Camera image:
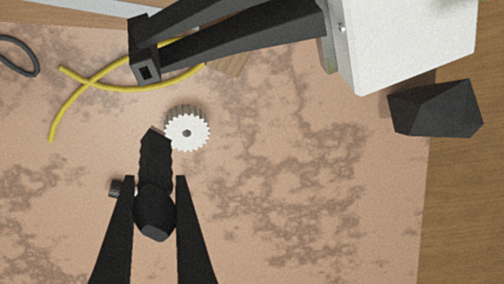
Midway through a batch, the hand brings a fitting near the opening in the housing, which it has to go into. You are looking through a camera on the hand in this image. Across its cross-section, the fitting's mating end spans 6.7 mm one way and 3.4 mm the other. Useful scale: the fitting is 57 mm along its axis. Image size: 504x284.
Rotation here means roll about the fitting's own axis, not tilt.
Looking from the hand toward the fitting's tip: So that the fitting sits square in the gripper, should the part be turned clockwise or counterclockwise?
Counterclockwise

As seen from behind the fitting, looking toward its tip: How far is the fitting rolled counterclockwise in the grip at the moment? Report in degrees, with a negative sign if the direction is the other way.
-32
